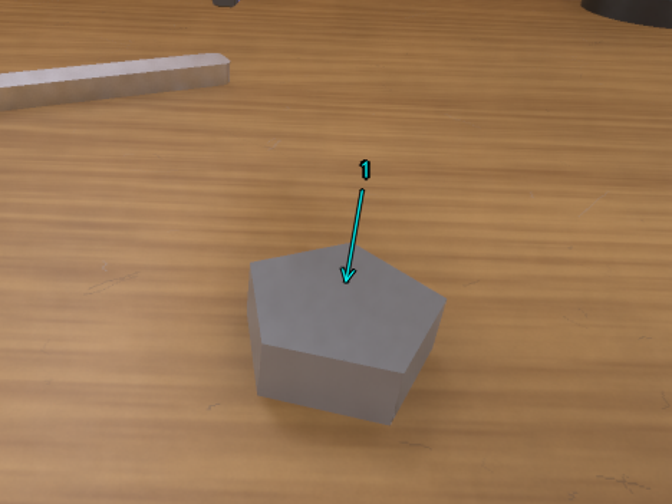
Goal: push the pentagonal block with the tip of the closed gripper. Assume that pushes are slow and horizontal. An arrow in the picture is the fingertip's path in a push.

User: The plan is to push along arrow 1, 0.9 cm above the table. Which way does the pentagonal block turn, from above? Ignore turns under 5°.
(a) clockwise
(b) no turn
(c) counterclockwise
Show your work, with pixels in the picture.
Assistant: The push goes from (362, 190) to (346, 281).
In the picture, it goes mostly down.
The center of mass is at (337, 324).
The push's line passes through the center of mass.
Pushing down, through the center of mass, slides it with almost no turn.
Answer: b
